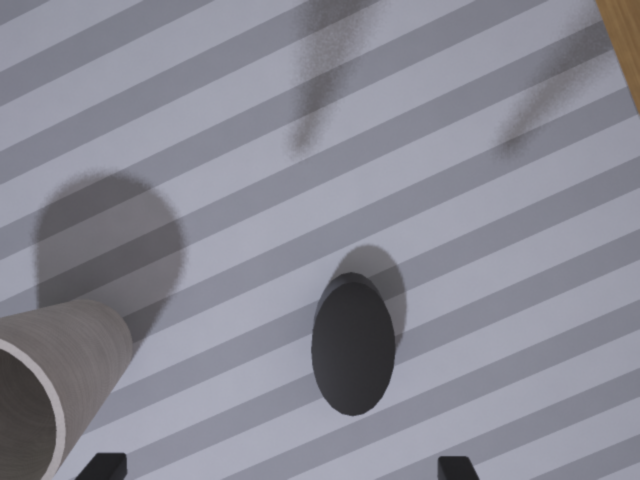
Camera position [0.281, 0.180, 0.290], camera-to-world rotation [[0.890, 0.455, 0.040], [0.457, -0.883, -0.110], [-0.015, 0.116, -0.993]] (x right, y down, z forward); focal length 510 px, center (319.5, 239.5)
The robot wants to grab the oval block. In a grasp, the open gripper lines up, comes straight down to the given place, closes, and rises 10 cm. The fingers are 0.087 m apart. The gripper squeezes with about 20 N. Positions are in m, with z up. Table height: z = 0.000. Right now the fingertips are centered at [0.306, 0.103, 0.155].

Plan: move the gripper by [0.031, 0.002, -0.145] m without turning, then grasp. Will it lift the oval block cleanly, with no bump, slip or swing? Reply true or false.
true

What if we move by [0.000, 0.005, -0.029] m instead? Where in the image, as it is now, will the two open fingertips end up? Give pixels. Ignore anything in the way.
[166, 405] and [425, 407]

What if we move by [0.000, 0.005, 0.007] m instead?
[124, 463] and [452, 466]

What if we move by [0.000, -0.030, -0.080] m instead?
[169, 421] and [365, 423]

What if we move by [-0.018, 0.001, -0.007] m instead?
[83, 420] and [380, 423]
